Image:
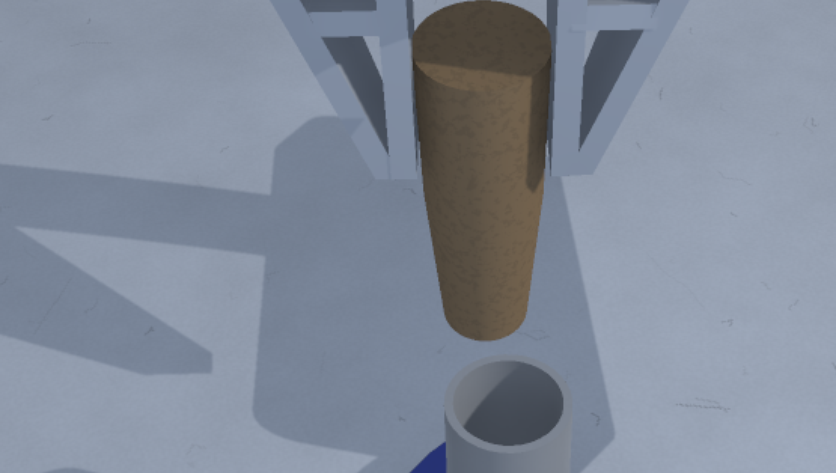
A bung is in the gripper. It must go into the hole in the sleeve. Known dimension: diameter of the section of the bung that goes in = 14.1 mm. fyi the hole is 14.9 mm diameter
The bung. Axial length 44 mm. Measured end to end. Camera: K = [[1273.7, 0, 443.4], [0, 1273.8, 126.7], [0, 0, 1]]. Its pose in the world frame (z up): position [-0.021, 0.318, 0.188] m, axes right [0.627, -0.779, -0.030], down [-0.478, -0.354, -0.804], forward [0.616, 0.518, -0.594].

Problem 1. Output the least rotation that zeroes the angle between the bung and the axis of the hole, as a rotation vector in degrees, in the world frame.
[-4, 6, 0]
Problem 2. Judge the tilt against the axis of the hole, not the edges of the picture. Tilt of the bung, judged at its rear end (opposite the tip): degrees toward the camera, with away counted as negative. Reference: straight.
7°
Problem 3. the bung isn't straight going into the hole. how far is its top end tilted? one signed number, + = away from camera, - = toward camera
-7°
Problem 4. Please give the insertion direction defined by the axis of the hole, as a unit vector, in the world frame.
[0.00, 0.00, -1.00]
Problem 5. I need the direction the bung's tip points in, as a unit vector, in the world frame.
[0.10, 0.08, -0.99]
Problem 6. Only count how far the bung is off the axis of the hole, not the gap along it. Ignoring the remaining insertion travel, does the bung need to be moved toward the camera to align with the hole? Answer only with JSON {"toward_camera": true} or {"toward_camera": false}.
{"toward_camera": true}
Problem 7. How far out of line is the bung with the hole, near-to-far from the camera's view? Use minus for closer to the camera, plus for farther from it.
+3 mm
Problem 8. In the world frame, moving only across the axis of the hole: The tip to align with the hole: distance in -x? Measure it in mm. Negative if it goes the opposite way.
0
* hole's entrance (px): (508, 401)
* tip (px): (485, 307)
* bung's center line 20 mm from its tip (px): (483, 201)
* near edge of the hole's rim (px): (508, 445)
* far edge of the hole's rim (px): (507, 360)
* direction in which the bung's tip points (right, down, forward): [0.03, 0.72, 0.69]
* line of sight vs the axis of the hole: 41 deg
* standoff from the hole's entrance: 15 mm
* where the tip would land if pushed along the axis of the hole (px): (486, 386)
